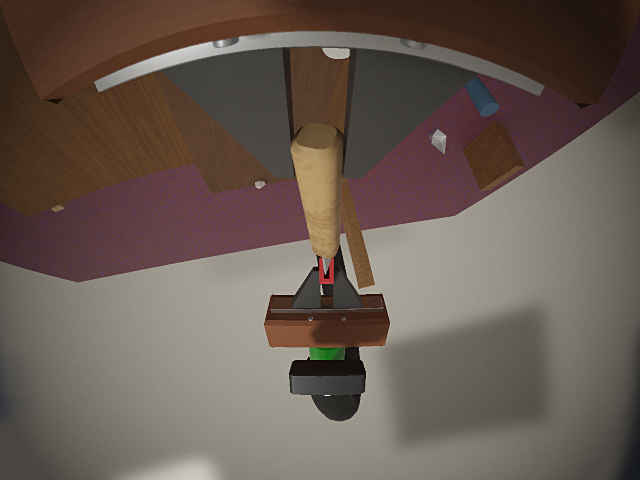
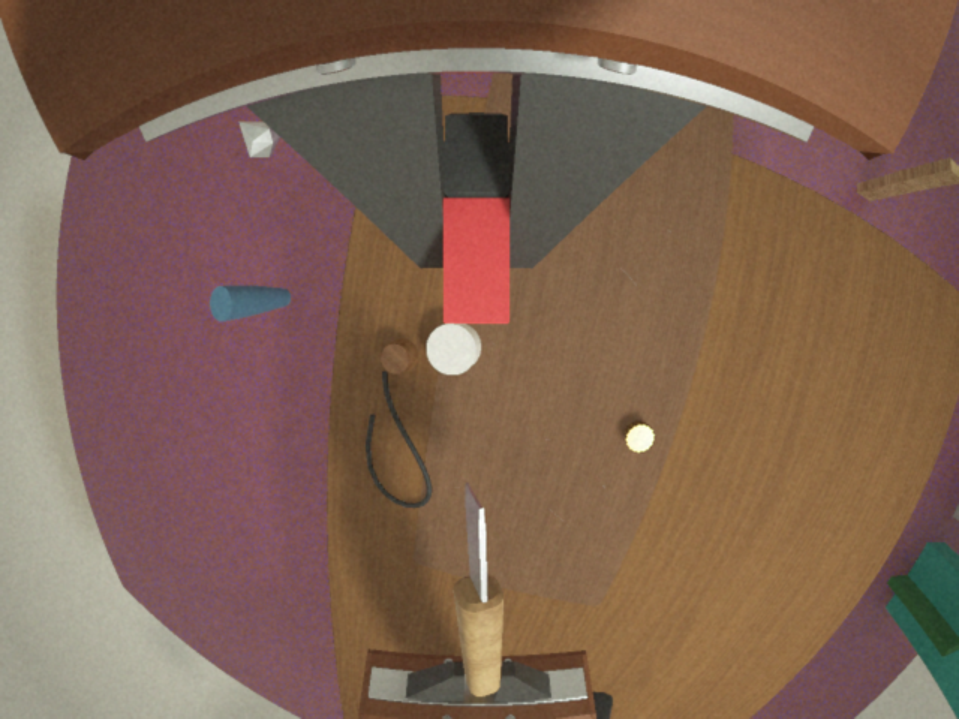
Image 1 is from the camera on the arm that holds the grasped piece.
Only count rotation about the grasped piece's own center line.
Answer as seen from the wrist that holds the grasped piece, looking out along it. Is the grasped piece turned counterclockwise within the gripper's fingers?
No
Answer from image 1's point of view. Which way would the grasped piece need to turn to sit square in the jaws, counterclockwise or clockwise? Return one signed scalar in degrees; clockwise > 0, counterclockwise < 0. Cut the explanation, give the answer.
-19
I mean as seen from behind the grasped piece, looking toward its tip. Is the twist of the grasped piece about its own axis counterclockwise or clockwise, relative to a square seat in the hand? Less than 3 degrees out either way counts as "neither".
Clockwise
